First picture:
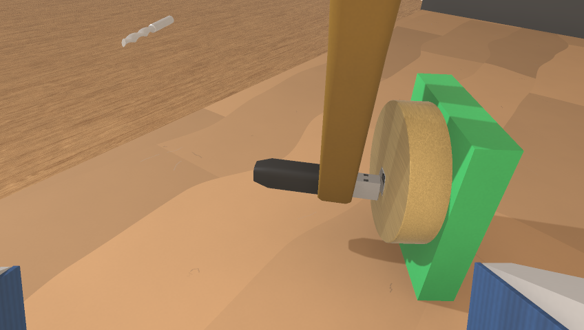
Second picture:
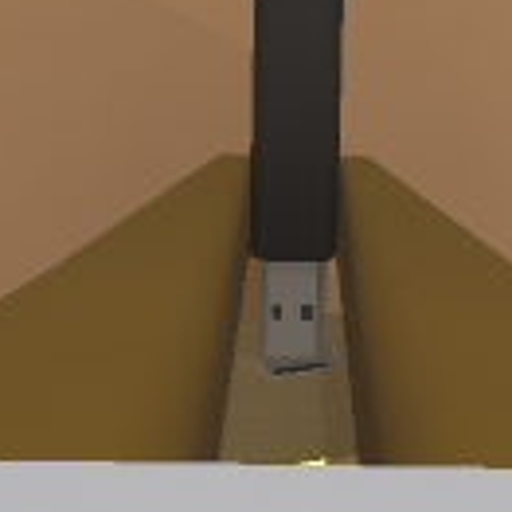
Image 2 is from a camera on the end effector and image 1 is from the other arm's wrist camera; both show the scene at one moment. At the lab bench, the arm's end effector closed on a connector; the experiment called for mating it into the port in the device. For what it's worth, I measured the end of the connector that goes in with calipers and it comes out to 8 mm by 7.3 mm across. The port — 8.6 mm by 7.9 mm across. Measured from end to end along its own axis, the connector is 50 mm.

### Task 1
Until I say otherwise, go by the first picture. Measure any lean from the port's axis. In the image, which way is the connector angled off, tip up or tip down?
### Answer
Tip down

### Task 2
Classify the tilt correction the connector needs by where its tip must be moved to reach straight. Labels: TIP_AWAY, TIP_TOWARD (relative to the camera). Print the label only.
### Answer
TIP_AWAY

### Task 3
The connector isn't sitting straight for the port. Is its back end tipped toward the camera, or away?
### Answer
Away

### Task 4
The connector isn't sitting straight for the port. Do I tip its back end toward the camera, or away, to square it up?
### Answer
Toward

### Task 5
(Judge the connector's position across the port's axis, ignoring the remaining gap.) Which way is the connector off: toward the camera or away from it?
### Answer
Away from the camera, 1 mm.

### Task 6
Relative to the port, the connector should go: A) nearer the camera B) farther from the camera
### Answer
A

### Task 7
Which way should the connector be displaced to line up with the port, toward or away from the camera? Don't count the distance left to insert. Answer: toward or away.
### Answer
toward

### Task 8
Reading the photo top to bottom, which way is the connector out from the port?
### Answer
Toward the bottom

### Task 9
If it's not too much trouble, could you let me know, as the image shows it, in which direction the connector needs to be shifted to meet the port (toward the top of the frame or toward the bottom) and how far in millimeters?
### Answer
Toward the top of the frame, 3 mm
